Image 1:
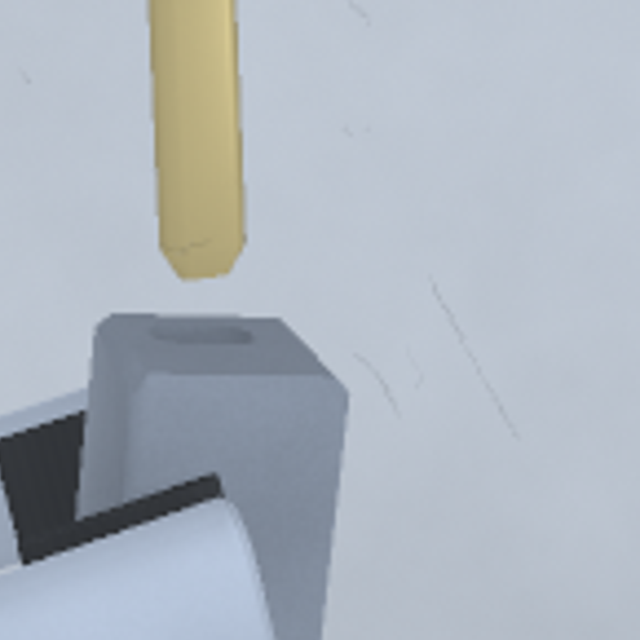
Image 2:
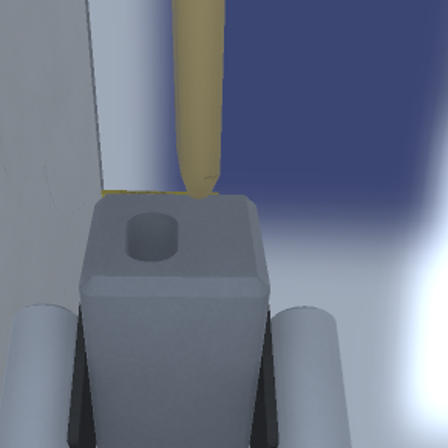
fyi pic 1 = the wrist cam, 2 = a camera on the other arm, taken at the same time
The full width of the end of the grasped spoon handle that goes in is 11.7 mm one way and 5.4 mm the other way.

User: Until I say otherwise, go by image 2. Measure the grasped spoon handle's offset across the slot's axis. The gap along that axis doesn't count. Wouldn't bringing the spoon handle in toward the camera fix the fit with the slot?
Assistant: No

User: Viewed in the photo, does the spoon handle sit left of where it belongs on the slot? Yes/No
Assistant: No

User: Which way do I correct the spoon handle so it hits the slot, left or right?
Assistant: left
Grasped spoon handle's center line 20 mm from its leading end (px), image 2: (197, 41)
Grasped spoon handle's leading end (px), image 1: (204, 275)
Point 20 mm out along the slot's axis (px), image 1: (216, 190)
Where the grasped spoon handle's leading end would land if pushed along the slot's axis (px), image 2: (195, 245)

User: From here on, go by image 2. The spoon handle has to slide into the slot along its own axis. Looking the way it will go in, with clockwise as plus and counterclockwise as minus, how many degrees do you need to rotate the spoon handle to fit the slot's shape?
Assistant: +5.5°

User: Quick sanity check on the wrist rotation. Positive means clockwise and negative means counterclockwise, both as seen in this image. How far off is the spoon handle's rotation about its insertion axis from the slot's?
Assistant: -5.5°
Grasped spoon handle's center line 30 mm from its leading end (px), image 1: (194, 46)
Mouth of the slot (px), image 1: (201, 334)
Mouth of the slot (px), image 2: (151, 235)
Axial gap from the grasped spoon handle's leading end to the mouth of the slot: 10 mm
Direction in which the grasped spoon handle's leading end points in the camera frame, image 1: [0.04, 1.00, 0.08]
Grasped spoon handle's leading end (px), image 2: (197, 184)
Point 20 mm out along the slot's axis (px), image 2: (149, 108)
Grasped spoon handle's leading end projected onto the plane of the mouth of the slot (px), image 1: (196, 350)

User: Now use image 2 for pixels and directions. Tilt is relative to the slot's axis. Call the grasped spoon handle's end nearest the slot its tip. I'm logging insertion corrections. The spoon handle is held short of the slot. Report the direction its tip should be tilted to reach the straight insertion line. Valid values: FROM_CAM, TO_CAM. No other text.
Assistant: TO_CAM

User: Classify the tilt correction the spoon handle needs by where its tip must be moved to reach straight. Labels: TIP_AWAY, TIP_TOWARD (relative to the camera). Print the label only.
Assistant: TIP_TOWARD
